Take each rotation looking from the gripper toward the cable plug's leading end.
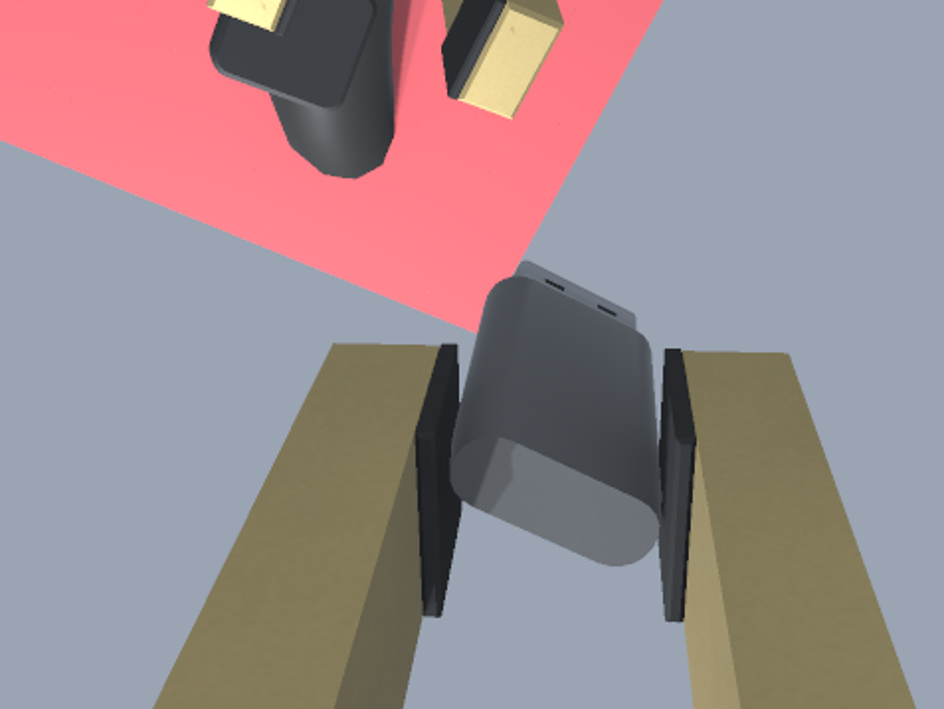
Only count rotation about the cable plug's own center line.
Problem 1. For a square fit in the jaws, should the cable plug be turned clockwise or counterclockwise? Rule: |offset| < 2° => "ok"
counterclockwise
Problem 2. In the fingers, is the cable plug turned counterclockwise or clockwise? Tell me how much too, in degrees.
27.1° clockwise
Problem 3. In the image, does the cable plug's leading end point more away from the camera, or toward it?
away
